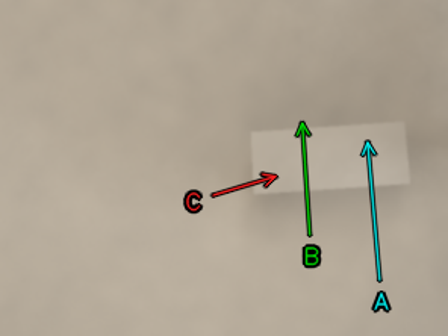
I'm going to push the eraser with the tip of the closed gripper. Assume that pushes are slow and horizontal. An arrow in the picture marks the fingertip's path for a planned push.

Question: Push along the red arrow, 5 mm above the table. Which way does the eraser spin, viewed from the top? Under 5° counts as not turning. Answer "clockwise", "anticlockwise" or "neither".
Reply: neither

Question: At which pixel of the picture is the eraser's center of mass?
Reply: (329, 158)

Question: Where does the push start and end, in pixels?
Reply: From (212, 195) to (275, 176)
